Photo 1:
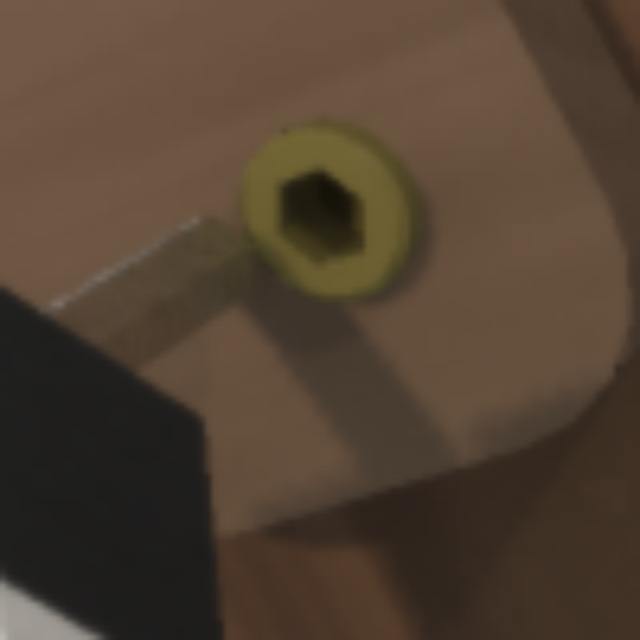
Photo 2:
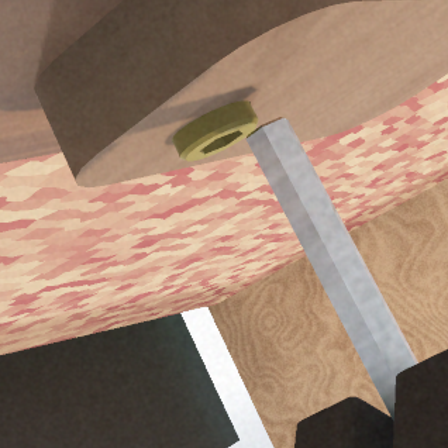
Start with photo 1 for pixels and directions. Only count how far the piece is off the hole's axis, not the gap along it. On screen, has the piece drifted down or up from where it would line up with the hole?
Down

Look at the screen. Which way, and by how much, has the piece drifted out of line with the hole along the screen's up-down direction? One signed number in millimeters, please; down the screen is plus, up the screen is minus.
+3 mm

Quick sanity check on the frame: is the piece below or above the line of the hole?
Below

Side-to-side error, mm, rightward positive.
-5 mm
